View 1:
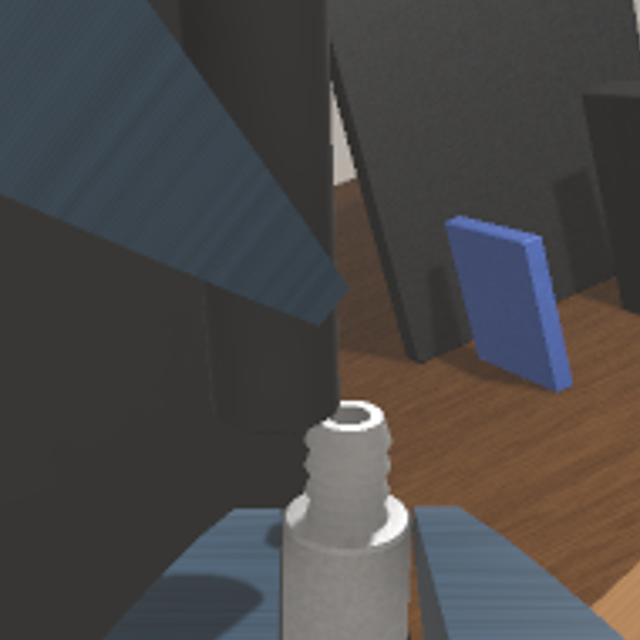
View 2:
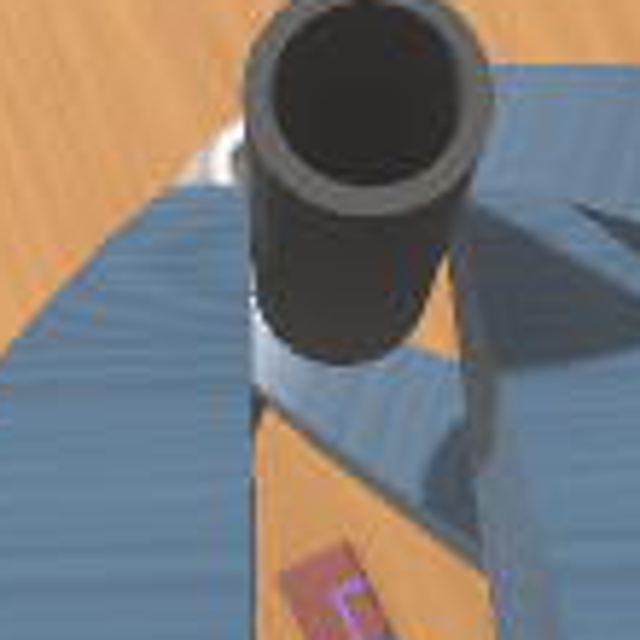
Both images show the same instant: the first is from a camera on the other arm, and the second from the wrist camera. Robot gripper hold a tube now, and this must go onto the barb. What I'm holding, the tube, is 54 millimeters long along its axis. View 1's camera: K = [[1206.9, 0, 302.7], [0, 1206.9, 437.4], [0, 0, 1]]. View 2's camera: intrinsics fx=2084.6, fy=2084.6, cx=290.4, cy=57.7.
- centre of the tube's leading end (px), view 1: [276, 405]
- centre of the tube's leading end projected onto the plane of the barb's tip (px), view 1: [276, 456]
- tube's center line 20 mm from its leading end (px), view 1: [266, 241]
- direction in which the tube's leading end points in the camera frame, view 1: [0.04, 0.87, 0.48]

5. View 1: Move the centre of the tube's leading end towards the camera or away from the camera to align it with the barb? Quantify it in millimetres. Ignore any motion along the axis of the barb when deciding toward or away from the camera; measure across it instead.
11 mm away

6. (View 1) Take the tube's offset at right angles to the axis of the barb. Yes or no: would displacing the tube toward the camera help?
No
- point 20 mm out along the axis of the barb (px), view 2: [257, 90]
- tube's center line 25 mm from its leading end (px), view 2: [351, 209]
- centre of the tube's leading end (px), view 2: [341, 278]

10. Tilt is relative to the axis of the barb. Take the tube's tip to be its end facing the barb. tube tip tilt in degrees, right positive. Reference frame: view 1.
2.2

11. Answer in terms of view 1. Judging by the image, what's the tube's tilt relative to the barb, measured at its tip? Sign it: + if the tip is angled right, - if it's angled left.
2.2°
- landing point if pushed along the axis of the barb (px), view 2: [339, 297]
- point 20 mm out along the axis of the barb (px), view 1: [351, 265]
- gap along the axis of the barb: 7 mm
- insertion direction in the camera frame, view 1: [0.00, 0.88, 0.47]
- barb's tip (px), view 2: [260, 163]
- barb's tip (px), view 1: [348, 415]
